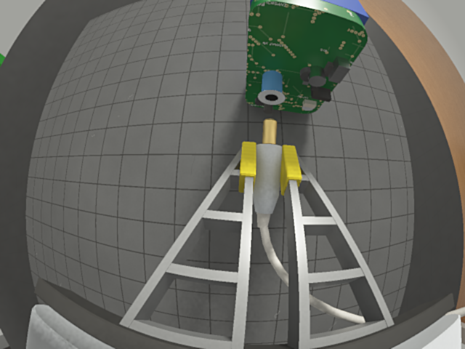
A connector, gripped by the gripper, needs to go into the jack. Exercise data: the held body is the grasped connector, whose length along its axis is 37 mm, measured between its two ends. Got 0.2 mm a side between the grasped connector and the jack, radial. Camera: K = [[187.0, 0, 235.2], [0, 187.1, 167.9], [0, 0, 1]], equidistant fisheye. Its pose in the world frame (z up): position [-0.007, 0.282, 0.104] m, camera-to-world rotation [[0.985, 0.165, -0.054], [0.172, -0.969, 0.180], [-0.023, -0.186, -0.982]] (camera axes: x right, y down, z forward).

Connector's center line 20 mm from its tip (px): x=267, y=169
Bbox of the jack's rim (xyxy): [264, 94, 278, 101]
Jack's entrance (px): x=271, y=97
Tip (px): x=270, y=120
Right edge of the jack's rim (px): x=278, y=98
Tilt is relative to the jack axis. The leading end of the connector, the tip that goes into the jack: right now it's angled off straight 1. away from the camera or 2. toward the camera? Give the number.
2
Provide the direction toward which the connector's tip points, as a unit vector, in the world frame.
[-0.09, 0.99, 0.13]
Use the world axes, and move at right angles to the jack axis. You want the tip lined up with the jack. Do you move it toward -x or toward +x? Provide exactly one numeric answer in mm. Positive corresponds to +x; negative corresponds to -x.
0.2
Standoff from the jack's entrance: 11.5 mm
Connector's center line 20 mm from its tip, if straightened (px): x=266, y=168
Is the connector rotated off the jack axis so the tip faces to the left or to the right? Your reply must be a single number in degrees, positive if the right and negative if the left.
-1
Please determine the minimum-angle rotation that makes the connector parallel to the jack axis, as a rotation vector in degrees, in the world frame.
[-8, 0, -2]
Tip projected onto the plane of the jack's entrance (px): x=271, y=96
